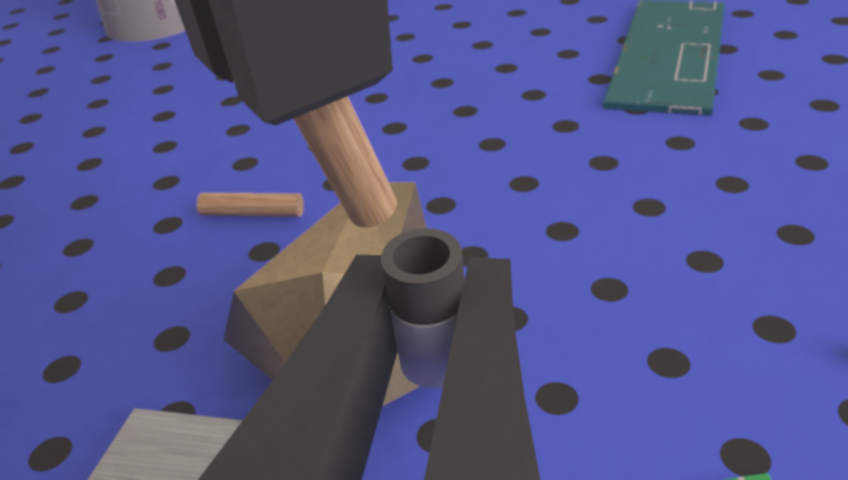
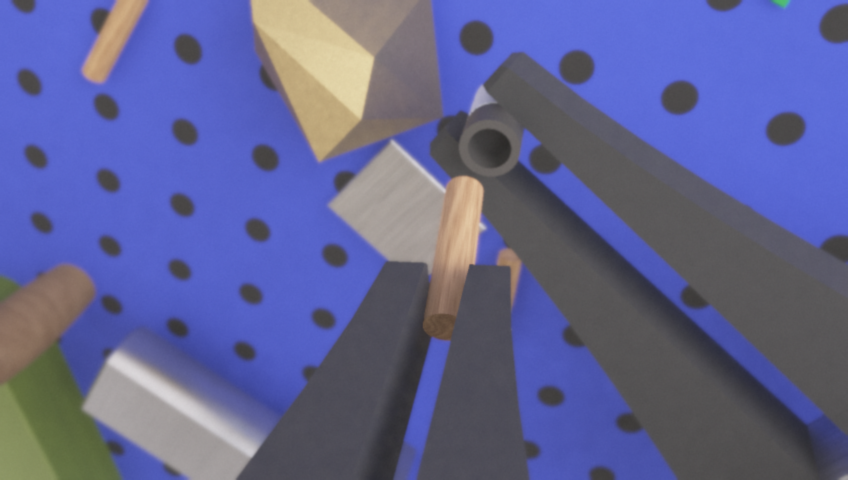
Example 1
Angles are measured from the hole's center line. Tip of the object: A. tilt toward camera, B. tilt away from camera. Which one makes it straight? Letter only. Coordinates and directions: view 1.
A
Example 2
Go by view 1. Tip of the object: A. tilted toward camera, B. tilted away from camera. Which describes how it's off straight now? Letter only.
B
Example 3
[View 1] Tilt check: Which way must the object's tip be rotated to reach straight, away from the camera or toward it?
The tip must be rotated 8° toward the camera.
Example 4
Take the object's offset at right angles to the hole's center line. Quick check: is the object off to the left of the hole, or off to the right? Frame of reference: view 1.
It's off to the left.
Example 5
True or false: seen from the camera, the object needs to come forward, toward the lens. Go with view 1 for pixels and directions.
True
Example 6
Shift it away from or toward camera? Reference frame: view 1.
Toward
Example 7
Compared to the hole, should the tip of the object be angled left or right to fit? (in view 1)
Left.
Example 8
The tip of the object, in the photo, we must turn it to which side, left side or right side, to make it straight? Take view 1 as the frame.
left
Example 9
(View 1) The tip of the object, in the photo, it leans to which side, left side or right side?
right
